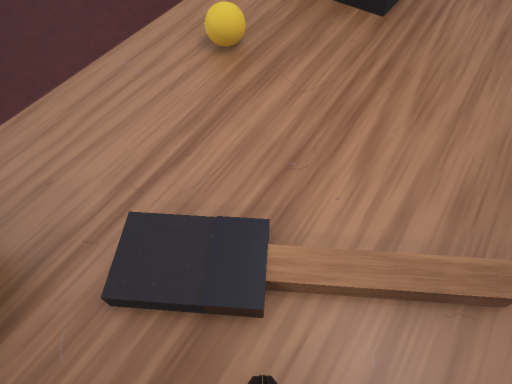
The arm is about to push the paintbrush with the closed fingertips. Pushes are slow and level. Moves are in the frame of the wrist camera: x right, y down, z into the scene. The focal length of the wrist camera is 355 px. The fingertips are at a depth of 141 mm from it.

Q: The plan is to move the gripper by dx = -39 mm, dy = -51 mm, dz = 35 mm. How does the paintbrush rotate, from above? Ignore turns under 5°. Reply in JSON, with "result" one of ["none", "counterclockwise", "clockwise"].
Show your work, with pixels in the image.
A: The push goes from [262, 383] to [183, 242].
In the image, it goes mostly up.
The center of mass is at [273, 267].
The push's line passes left of the center of mass.
Pushing up, left of the center of mass, turns it clockwise.
Answer: {"result": "clockwise"}

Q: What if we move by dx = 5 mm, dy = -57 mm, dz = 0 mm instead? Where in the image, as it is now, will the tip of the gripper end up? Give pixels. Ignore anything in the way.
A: [276, 240]
